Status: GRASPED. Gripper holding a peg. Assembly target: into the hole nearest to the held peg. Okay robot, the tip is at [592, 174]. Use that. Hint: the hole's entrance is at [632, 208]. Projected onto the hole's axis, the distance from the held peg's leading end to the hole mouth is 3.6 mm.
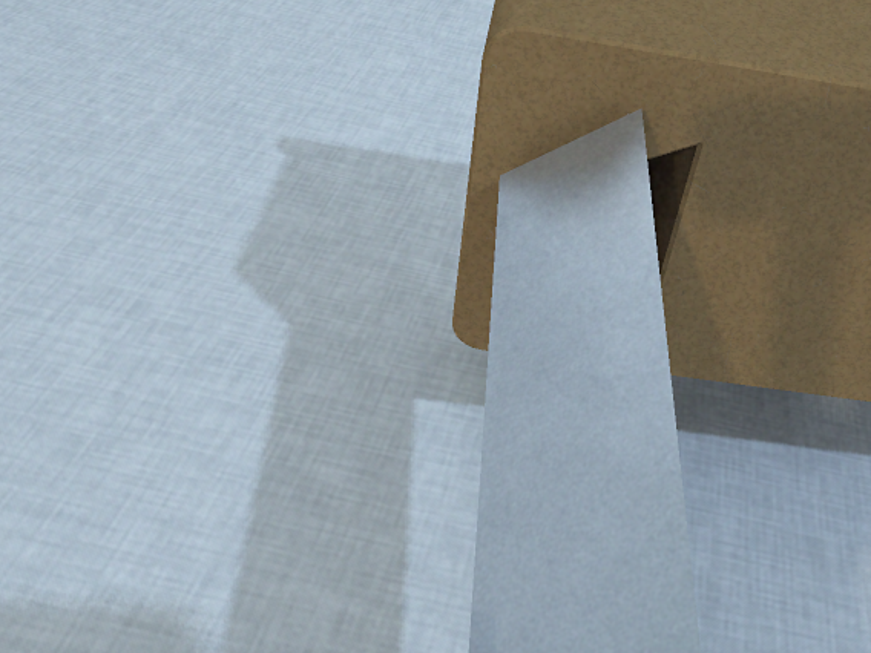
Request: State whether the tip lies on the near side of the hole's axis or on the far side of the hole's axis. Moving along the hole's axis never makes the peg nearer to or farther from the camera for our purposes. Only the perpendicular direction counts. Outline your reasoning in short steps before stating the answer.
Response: Tip at [592, 174], hole at [632, 208]
Gap along the axis ≈ 3.6 mm
Pushed straight in, it lands at [592, 165]
Its miss has a component of 43.8 px to the near side
Scale that way ≈ 3.61 px/mm
Offset = 43.8 / 3.61 = 12.1 mm
So: Near side
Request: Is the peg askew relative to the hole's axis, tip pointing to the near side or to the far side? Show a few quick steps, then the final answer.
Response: If it were straight, the peg would be seen about 33° from end-on
It's seen about 40° from end-on
Its tail end leans 40 - 33 = 7° to the far side, so its tip points to the near side
So: Near side
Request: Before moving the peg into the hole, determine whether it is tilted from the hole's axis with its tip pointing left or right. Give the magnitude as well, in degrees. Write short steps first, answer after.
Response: Tip at [592, 174]
50 mm back along its center line: [599, 347]
If it were straight, that would be at [590, 323]
The difference has a component of 8.2 px right
At about 5.42 px/mm, that's 8.2 / 5.42 = 1.5 mm
Its tail end leans asin(1.5 / 50) = 2° that way, so its tip points left
So: 2 degrees left
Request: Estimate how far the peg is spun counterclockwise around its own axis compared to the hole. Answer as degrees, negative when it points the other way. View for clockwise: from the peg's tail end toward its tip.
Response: 10
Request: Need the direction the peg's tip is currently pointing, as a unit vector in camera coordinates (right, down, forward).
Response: [-0.03, -0.72, 0.70]
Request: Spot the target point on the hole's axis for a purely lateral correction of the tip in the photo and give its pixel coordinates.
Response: [632, 217]
